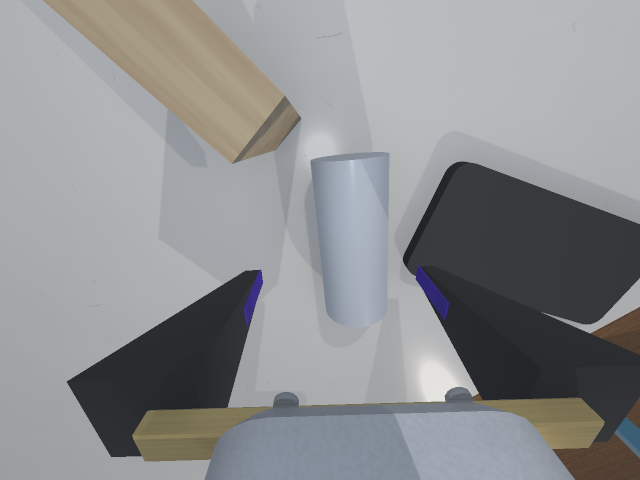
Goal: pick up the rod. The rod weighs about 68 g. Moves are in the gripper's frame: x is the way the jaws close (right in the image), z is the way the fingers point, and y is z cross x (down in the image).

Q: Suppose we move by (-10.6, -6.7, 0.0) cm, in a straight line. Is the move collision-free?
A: No.
